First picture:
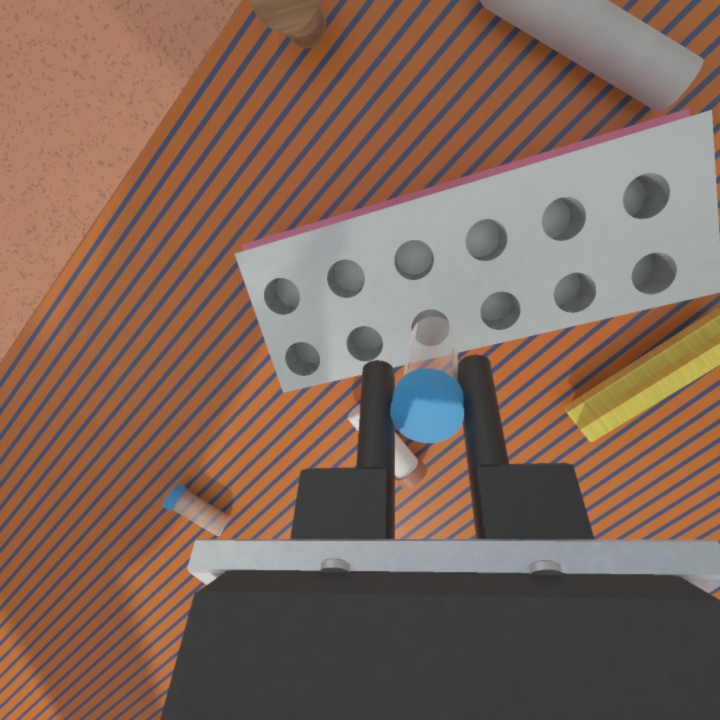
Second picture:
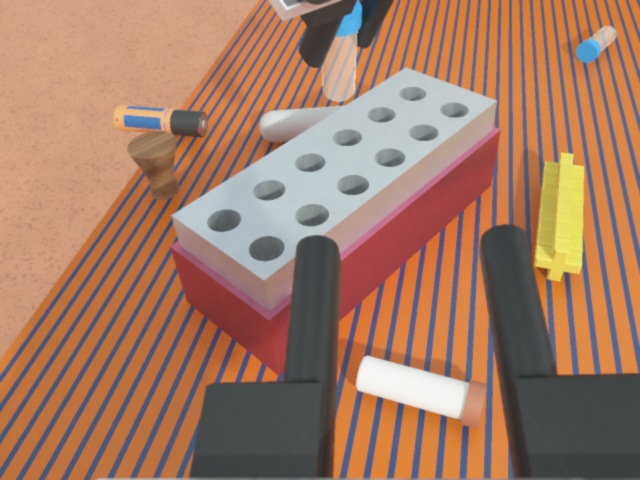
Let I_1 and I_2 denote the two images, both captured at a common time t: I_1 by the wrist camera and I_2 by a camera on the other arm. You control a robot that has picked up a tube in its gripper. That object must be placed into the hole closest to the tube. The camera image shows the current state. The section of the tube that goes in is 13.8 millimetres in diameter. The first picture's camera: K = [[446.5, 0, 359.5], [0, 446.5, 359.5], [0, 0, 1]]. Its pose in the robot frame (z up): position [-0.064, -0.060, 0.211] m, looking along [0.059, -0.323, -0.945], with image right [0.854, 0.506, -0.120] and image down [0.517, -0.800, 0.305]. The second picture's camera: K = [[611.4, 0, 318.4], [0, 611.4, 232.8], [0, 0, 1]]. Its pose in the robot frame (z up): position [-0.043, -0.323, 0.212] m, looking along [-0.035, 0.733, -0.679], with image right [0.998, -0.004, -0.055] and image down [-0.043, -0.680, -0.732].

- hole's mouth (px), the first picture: (430, 328)
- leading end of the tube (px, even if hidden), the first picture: (434, 335)
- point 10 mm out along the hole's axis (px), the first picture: (431, 334)
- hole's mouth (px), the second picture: (352, 184)
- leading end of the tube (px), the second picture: (338, 91)
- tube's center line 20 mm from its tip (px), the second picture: (339, 53)
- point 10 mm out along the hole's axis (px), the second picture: (352, 167)
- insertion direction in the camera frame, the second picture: [0.06, 0.73, 0.68]
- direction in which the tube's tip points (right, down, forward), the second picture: [0.01, 0.58, 0.81]
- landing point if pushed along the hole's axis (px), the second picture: (341, 176)
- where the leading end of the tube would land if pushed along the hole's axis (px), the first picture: (430, 306)
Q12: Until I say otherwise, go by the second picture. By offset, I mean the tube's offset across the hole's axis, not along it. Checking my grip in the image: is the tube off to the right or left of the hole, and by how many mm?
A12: Left, 5.1 mm
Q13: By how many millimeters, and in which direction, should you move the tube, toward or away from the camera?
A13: 7.2 mm toward the camera
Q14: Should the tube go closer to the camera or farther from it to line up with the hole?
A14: Closer
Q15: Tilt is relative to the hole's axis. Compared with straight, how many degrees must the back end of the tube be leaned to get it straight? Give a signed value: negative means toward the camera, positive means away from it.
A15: +12°
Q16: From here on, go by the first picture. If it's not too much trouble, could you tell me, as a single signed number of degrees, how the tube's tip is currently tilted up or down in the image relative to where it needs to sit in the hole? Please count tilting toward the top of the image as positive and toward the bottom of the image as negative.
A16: +11°
